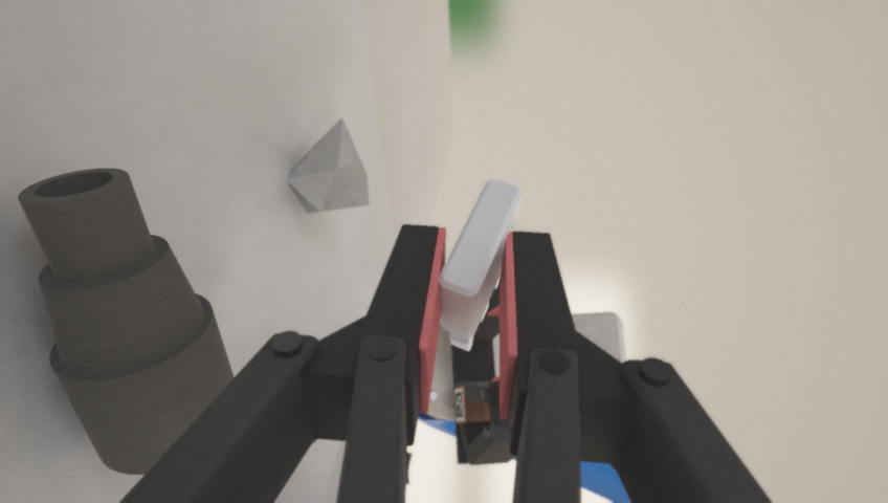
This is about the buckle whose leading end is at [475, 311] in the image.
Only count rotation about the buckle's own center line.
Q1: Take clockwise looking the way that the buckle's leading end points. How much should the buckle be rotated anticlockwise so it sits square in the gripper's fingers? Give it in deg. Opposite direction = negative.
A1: 19
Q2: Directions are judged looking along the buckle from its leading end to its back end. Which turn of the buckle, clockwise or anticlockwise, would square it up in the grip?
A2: Clockwise
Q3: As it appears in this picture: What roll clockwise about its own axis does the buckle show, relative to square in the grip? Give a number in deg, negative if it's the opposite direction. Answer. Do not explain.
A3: 19
